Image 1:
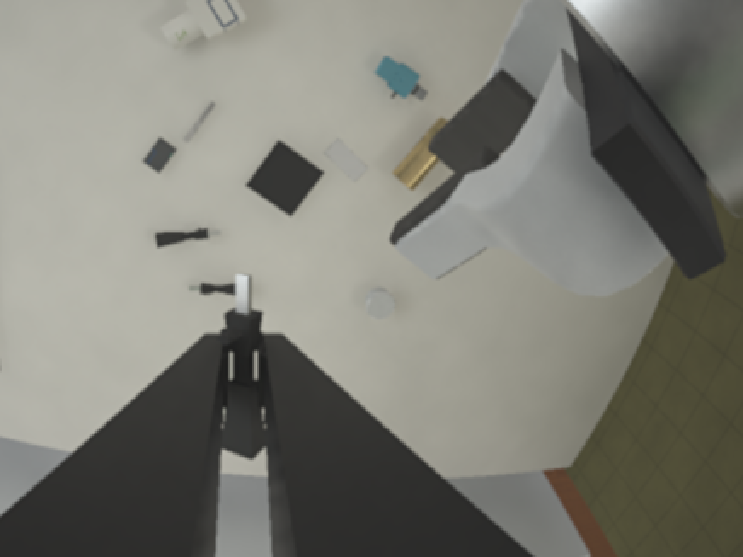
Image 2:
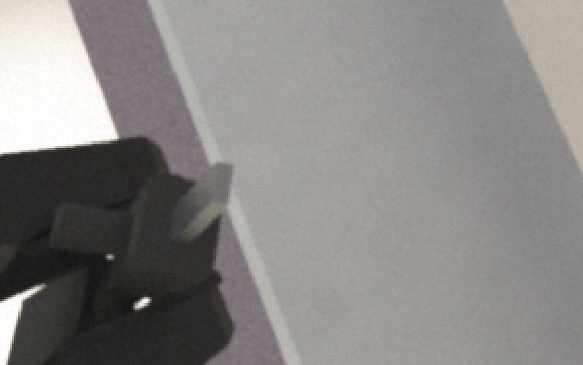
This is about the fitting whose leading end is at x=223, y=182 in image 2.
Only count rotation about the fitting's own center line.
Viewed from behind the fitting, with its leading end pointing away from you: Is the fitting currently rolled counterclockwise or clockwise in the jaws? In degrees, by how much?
32° counterclockwise
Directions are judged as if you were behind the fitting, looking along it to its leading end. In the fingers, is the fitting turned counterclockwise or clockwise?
counterclockwise
